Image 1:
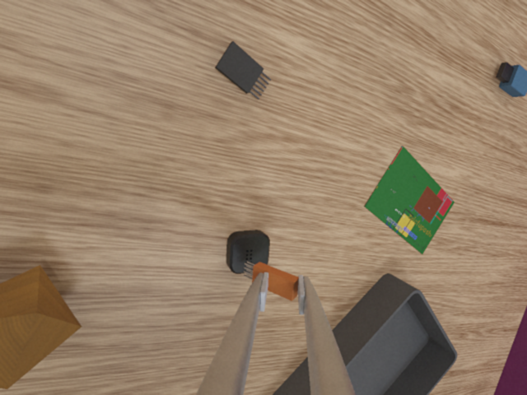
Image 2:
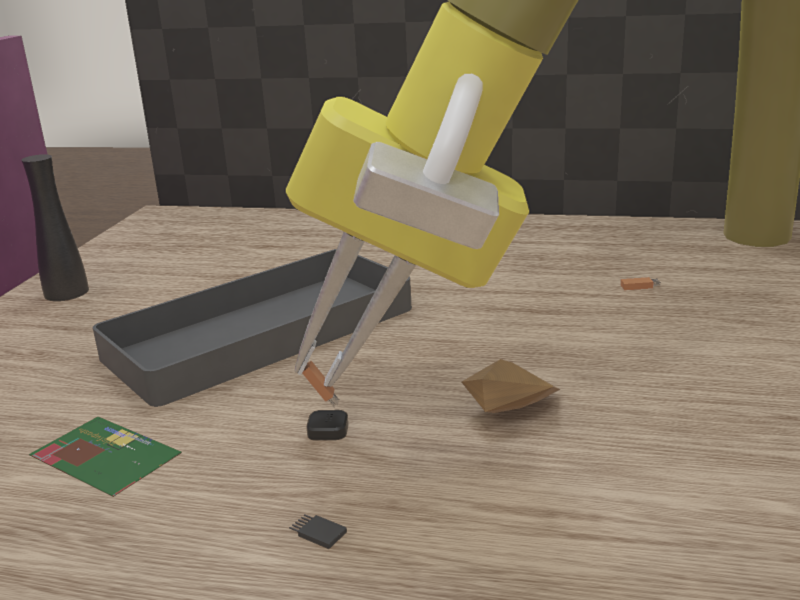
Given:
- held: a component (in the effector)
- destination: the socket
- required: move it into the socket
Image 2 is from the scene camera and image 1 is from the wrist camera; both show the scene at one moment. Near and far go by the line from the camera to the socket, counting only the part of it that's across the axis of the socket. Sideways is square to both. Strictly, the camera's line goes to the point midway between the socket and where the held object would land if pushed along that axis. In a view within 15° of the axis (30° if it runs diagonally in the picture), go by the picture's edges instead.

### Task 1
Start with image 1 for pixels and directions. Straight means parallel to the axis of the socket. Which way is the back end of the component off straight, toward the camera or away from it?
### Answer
Away from the camera, by 25°.

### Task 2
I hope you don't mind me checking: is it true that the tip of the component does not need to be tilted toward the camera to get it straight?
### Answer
Yes

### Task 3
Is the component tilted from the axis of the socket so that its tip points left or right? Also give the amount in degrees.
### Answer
Left, 23 degrees

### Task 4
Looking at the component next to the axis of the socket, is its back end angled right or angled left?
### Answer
Right
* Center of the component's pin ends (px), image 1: (245, 268)
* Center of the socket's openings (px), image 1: (249, 257)
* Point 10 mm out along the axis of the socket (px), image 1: (255, 263)
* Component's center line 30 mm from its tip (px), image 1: (291, 287)
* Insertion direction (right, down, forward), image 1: [-0.40, -0.22, 0.89]
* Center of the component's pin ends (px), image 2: (336, 403)
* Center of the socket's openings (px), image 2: (329, 417)
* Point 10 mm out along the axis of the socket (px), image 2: (327, 404)
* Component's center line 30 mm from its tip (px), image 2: (308, 369)
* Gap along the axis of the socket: 8.9 mm
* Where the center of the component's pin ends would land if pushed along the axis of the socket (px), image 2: (337, 415)
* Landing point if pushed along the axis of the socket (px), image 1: (240, 262)
